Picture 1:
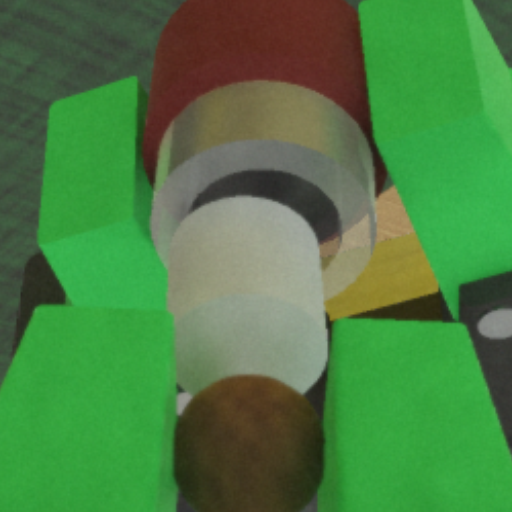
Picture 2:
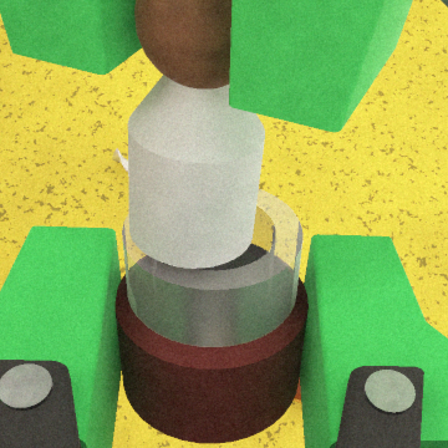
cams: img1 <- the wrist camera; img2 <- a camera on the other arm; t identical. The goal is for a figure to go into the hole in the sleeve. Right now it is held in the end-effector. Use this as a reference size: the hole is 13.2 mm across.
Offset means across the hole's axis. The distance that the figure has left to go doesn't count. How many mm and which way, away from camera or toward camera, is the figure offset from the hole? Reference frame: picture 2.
1 mm toward the camera.
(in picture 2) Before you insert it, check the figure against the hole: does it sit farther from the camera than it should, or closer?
Closer
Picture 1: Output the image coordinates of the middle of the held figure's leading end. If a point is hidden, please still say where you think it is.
(244, 253)
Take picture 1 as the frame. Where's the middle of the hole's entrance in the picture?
(264, 232)
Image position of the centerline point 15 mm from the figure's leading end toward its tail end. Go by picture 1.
(247, 380)
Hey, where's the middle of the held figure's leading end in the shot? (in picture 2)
(191, 232)
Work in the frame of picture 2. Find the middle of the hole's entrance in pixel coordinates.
(213, 230)
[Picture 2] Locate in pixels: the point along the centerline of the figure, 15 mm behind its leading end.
(198, 98)
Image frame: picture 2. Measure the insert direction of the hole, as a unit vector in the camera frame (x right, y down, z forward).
[-0.06, 0.74, 0.67]
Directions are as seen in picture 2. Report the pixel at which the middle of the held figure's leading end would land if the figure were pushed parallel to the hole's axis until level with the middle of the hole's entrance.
(191, 236)
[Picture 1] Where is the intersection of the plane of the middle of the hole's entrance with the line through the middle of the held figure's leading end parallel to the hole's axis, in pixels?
(244, 249)
